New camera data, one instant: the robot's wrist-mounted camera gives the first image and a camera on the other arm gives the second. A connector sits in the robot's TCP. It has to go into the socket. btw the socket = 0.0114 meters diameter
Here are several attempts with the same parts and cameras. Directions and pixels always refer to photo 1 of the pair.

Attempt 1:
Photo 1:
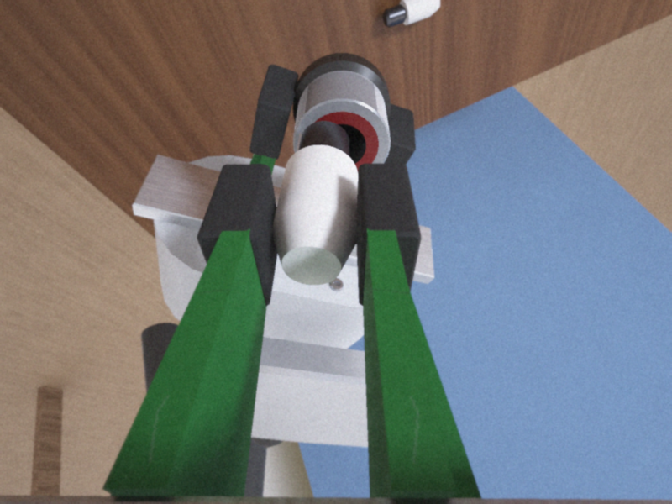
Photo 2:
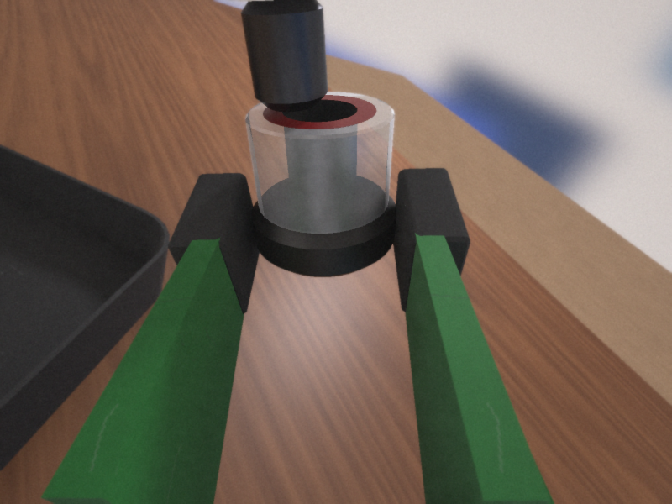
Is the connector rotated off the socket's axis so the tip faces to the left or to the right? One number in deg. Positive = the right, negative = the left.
2
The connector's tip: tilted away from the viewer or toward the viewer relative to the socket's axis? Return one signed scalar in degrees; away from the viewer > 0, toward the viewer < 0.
-1
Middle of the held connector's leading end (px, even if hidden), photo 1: (325,139)
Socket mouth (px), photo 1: (341,146)
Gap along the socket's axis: 0.08 cm

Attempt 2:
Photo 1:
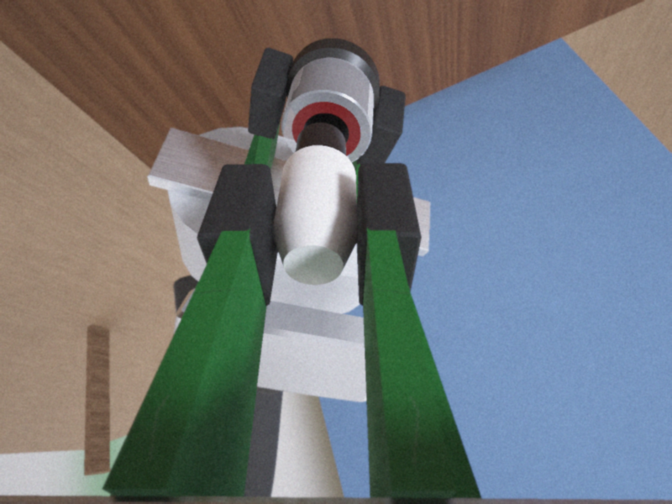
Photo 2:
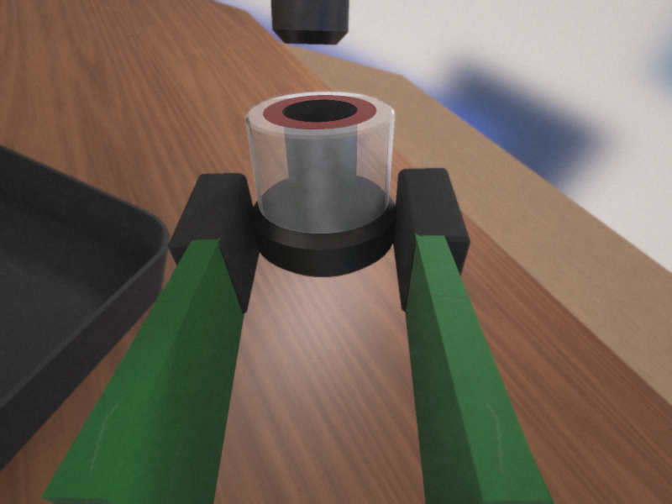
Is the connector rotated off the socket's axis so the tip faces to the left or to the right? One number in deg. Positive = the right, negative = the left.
-3
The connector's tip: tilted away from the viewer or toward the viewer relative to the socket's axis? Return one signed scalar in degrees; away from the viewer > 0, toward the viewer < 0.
7
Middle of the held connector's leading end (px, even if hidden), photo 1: (321,141)
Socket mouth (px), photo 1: (326,133)
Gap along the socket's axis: 0.85 cm

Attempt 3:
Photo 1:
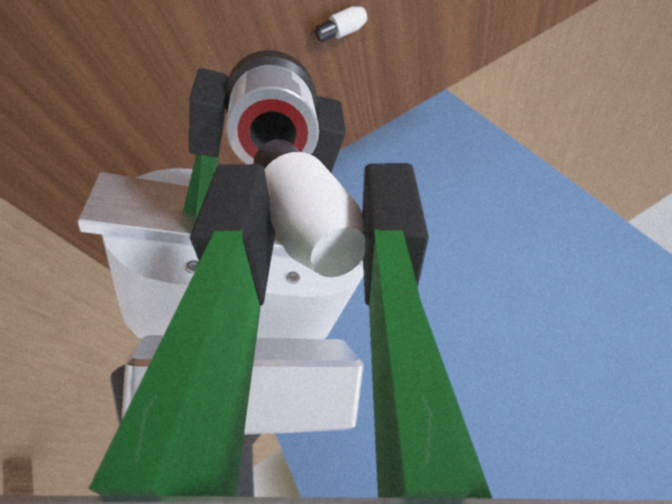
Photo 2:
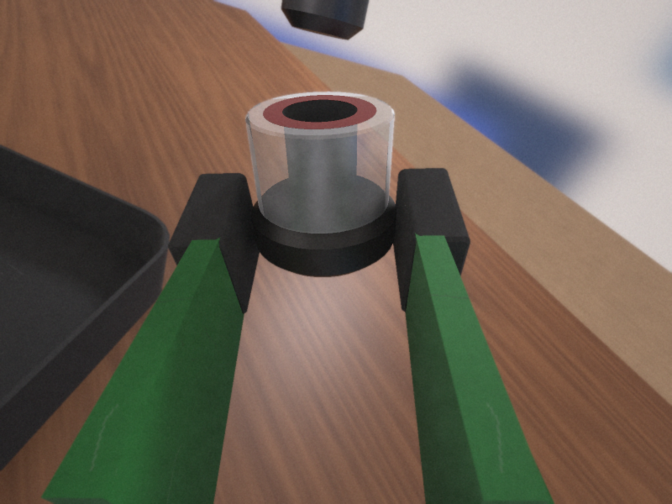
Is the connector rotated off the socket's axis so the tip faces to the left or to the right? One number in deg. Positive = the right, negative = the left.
-14
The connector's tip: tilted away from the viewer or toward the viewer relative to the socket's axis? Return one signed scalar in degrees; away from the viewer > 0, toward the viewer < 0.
7
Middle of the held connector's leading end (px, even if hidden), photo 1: (275,160)
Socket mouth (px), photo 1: (273,133)
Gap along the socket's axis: 1.04 cm
